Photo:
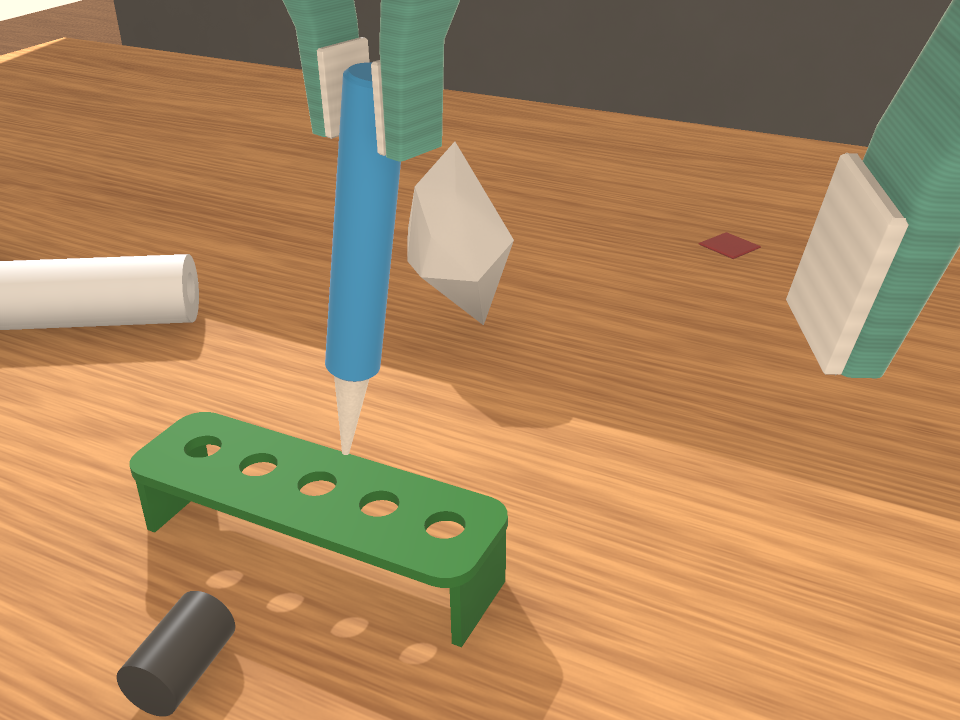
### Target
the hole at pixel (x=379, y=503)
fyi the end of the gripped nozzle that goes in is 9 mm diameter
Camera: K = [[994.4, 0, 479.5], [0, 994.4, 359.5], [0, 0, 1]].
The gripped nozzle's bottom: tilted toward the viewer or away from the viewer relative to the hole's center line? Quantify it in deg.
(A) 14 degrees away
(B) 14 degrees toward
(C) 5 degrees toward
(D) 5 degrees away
D
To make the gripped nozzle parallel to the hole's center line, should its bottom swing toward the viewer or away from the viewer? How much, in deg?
toward, 5 degrees
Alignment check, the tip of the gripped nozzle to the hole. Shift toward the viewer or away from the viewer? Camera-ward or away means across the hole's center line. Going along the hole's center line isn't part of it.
away
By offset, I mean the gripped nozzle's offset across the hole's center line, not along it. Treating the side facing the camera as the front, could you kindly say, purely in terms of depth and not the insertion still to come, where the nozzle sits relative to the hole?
In front of it
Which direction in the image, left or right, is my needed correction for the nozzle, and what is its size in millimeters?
Right, 7.5 mm
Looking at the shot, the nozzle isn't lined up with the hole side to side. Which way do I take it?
Right
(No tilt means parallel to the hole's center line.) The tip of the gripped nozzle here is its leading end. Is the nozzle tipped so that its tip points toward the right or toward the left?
Its tip points toward the left.
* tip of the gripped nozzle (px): (345, 452)
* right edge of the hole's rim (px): (399, 501)
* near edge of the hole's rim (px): (380, 516)
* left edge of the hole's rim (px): (359, 505)
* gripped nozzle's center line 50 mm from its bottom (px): (359, 280)
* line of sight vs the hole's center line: 51 degrees
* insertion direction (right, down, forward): [0.01, 0.85, 0.52]
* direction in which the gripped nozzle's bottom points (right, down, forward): [-0.14, 0.81, 0.56]
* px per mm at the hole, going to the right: 3.6
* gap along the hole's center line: 28.1 mm
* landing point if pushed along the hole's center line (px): (354, 538)
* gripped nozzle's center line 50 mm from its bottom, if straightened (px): (327, 271)
